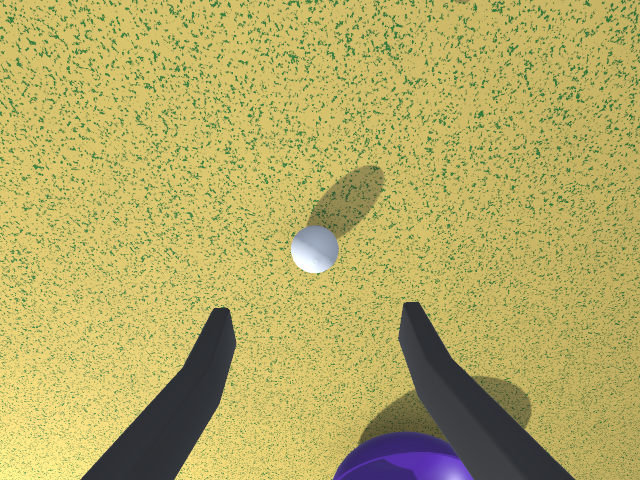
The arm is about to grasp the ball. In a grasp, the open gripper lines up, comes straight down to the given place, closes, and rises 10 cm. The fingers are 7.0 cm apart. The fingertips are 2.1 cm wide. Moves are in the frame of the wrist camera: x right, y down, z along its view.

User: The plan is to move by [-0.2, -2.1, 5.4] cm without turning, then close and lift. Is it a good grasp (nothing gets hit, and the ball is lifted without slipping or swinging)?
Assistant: No.

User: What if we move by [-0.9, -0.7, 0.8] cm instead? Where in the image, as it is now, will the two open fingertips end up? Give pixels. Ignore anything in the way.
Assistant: [218, 307] and [375, 302]

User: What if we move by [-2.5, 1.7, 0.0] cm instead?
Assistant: [172, 369] and [340, 363]
